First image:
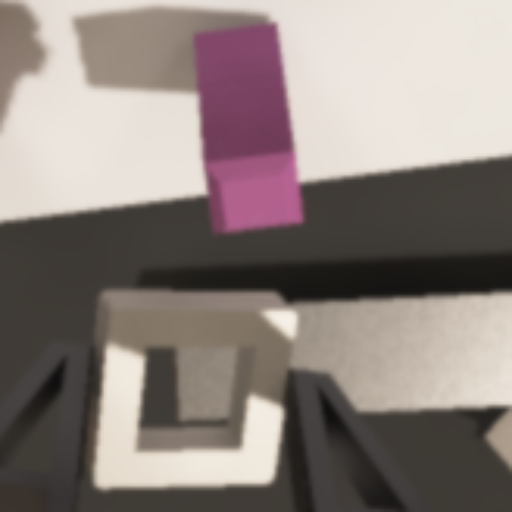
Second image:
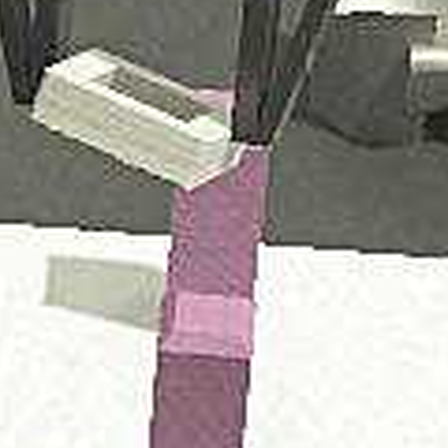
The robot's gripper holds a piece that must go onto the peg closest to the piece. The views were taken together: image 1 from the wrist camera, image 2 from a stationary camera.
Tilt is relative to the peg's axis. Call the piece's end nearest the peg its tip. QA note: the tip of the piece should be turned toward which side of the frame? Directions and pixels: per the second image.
Right
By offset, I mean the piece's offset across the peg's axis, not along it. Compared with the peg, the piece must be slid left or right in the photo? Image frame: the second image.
Right
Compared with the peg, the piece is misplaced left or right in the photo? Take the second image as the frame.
Left
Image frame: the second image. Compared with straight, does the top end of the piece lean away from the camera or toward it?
away
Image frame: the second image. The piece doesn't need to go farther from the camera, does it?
Yes, it does.
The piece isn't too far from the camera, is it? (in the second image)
No, it isn't.
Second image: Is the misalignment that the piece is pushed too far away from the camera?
No
